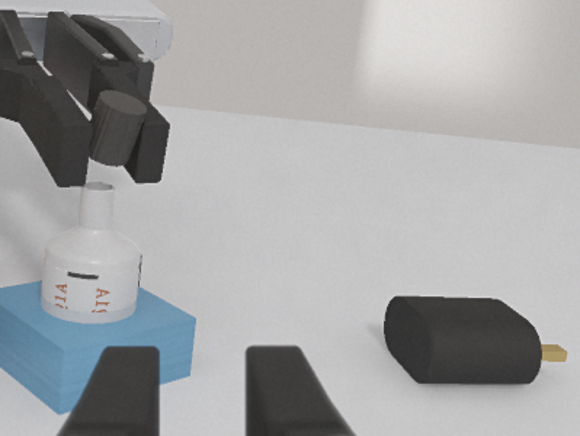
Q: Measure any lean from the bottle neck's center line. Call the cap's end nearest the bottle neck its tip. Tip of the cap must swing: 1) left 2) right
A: 2

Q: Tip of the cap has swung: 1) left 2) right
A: 1

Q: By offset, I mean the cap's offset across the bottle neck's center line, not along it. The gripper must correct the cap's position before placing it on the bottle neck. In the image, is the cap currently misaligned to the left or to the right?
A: To the right

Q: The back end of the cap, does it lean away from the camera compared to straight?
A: No

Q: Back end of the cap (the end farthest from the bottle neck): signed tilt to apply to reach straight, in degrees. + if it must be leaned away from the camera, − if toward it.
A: 14°

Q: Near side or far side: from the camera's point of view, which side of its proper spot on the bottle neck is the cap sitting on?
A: Far side

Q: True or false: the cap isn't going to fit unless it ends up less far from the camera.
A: True
